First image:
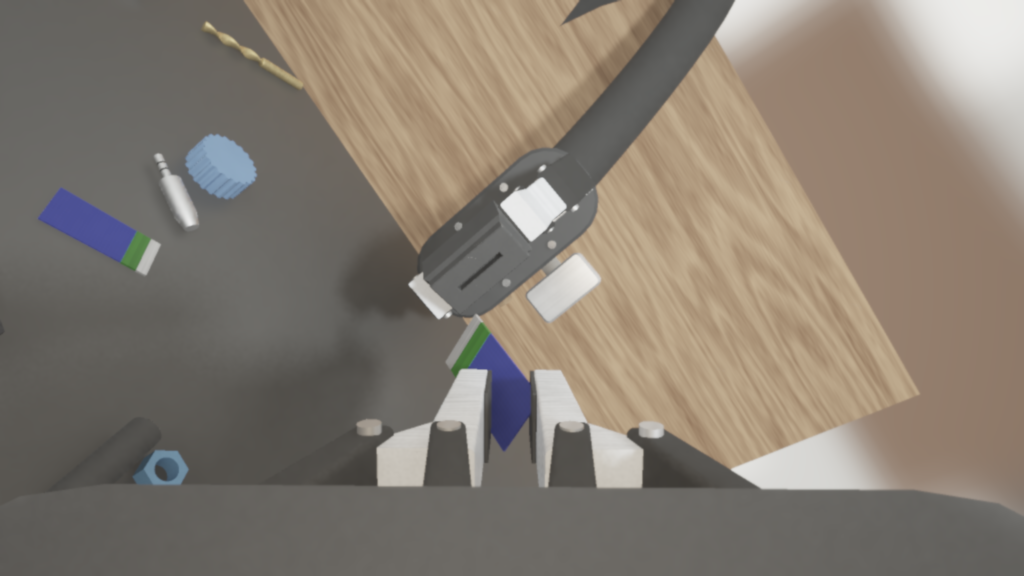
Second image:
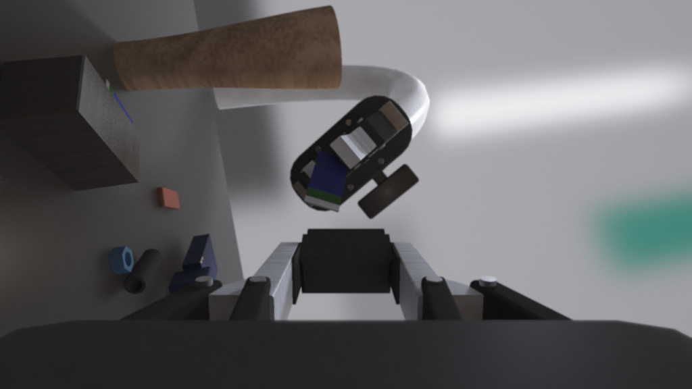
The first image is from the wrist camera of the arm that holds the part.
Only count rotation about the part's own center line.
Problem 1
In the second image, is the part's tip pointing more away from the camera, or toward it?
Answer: toward
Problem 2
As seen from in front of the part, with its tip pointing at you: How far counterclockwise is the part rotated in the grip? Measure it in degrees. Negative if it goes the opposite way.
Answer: 36
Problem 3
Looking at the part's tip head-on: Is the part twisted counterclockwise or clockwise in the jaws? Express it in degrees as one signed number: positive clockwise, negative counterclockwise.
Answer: -36
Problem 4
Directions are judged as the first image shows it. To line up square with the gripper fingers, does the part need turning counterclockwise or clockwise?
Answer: counterclockwise
